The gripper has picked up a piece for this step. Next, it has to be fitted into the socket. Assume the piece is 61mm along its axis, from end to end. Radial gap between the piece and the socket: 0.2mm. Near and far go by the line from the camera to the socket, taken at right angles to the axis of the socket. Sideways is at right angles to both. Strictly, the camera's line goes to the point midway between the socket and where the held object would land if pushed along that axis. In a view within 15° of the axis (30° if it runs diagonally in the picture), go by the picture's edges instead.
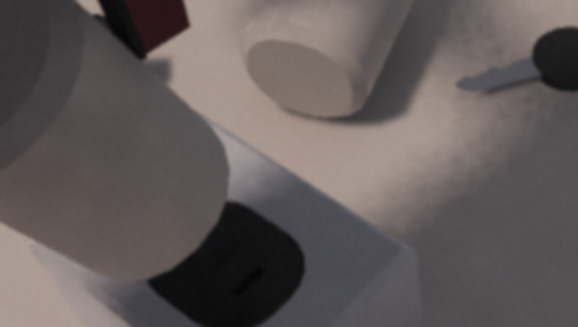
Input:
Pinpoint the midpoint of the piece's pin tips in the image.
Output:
(206, 233)
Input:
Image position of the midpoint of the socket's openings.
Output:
(223, 263)
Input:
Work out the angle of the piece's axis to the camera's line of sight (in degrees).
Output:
35
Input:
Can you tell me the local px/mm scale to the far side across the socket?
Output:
4.6
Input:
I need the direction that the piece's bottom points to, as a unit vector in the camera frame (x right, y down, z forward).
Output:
[0.29, 0.31, 0.91]
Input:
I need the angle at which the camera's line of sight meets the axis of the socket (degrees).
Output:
36
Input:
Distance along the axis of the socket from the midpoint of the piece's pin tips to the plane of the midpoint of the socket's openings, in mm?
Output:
8.4 mm
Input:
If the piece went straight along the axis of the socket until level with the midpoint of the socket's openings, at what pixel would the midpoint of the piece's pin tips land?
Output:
(217, 260)
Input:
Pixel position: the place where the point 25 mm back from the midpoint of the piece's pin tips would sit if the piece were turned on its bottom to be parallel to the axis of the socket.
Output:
(168, 138)
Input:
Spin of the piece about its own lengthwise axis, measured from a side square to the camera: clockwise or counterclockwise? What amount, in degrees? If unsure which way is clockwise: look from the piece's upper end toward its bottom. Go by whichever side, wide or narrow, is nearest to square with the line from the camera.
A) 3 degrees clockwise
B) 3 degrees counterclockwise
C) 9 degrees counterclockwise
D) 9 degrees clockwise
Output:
D
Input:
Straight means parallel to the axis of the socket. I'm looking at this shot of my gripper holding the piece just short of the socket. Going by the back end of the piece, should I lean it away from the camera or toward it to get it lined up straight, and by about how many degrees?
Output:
Away from the camera, 7°
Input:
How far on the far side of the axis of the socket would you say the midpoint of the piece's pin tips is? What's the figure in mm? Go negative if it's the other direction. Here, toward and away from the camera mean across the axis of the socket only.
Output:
1.0
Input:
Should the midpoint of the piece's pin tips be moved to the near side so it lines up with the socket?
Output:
Yes
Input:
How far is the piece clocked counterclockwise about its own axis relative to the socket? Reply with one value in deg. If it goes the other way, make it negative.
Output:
-10
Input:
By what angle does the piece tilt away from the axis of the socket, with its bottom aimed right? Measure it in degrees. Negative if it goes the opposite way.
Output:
18
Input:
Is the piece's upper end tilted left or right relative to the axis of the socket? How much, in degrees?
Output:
18 degrees left
